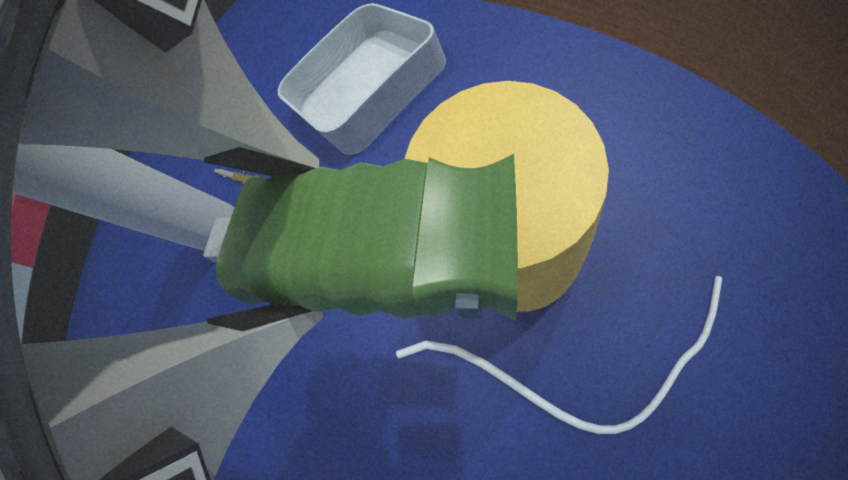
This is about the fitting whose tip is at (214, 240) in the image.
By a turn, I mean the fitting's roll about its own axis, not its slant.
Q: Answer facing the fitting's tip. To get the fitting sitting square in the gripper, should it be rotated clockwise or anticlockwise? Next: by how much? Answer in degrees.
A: Clockwise, 26°
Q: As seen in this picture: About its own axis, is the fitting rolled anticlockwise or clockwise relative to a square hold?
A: Clockwise
